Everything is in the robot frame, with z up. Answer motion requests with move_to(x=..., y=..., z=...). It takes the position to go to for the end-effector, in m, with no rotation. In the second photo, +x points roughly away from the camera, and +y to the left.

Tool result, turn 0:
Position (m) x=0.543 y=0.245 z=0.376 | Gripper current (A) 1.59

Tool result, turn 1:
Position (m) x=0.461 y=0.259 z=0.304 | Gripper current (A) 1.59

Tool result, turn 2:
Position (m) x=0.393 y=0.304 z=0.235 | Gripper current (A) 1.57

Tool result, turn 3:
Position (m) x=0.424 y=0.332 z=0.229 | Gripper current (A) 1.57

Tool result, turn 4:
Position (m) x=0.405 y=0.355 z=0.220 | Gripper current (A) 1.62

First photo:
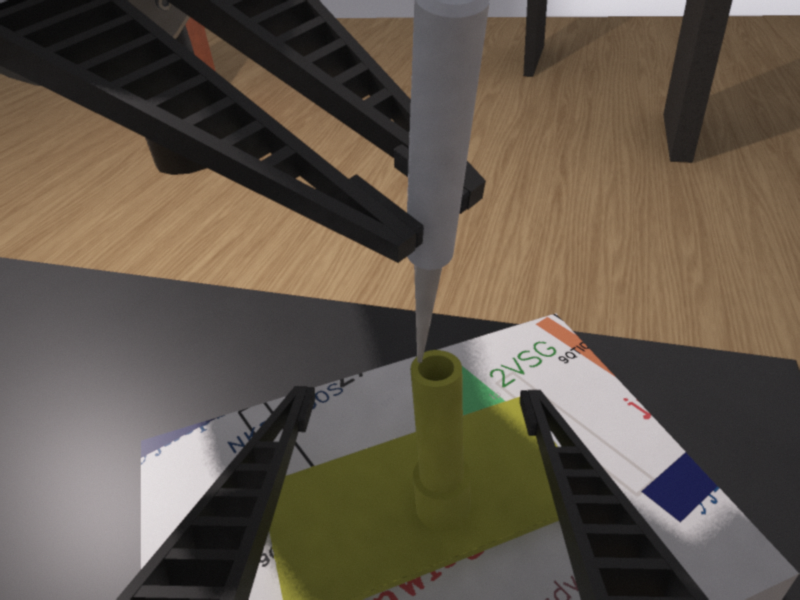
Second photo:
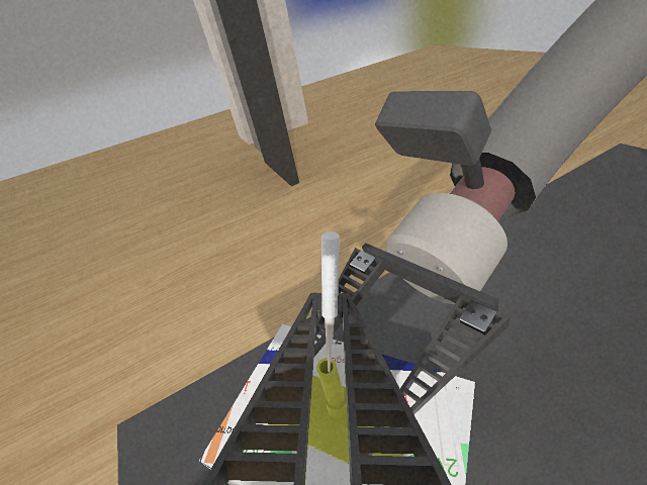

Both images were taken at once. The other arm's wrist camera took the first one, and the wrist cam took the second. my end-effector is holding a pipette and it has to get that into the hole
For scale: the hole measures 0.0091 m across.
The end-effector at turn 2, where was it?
x=0.393 y=0.304 z=0.235
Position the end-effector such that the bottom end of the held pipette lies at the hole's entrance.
move_to(x=0.409, y=0.356, z=0.219)
